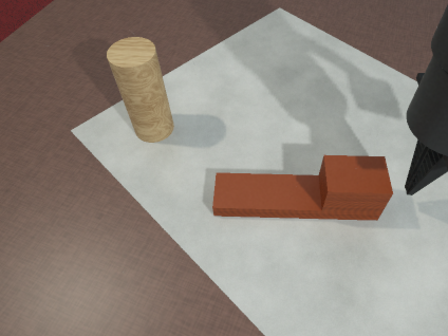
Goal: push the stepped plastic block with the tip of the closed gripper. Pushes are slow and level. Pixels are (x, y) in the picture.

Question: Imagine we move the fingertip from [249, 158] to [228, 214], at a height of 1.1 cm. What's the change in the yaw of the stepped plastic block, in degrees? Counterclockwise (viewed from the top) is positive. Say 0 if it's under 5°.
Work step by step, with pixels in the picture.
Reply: In the picture, it goes mostly down.
The center of mass is at [318, 191]. Projected to the push's height, it's at [317, 195].
The push's line passes left of the center of mass.
Pushing down, left of the center of mass, turns it counterclockwise.
Answer: 26
